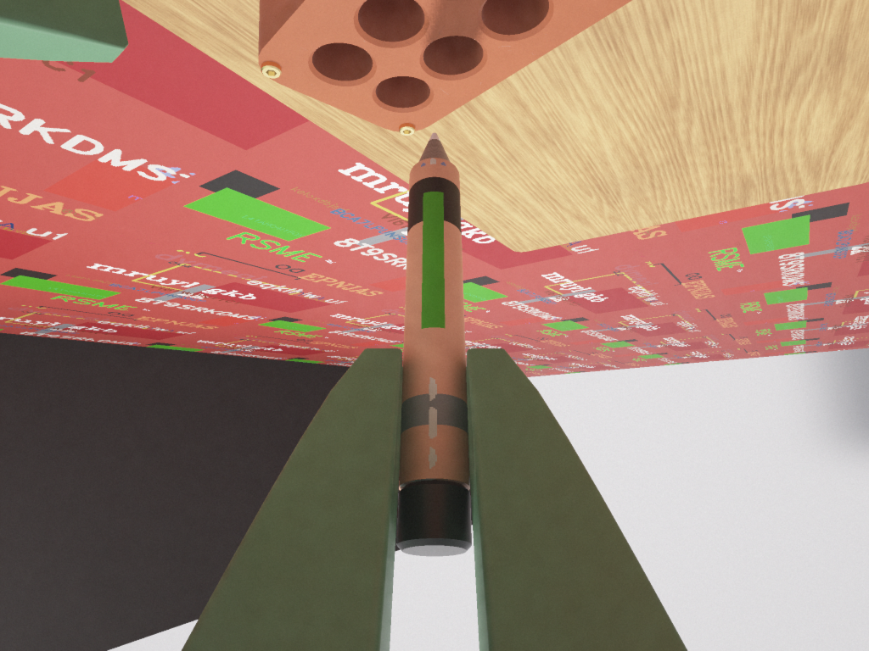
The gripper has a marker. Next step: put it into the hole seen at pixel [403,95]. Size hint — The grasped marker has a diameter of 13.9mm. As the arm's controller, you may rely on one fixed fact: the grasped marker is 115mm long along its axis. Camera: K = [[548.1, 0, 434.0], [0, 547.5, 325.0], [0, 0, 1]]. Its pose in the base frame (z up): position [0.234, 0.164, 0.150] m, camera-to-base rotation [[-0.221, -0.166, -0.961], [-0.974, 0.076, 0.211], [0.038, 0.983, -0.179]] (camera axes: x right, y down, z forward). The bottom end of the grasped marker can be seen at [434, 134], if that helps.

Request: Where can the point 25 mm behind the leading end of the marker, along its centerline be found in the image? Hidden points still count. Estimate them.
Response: [434, 196]

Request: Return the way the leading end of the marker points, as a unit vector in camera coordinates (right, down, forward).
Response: [0.00, -0.85, 0.52]

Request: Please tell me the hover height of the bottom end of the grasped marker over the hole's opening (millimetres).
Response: 19.0

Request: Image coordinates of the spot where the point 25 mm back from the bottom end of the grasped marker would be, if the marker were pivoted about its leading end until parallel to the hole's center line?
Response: [437, 215]

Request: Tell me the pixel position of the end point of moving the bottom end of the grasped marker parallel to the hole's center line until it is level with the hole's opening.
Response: [432, 76]

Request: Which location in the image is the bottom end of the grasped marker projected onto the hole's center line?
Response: [404, 151]

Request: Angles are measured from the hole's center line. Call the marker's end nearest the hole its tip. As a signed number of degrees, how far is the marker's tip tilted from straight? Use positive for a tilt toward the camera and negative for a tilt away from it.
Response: -21°

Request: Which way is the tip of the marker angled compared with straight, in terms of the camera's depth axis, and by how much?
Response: Away from the camera, 21°

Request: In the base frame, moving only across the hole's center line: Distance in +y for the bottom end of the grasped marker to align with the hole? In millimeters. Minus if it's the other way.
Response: 11.0

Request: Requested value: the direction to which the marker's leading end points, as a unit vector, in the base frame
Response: [-0.36, 0.05, -0.93]

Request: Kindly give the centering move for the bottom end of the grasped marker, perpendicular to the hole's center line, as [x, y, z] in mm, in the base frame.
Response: [-7.0, 11.0, 0.0]

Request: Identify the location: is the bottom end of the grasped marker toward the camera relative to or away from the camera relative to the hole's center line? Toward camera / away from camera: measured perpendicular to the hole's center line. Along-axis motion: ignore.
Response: Toward

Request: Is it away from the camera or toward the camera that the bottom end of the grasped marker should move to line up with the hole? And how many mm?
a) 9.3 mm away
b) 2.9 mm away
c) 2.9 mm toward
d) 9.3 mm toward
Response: a

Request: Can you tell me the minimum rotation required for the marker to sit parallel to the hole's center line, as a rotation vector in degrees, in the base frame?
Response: [-3, -21, 0]
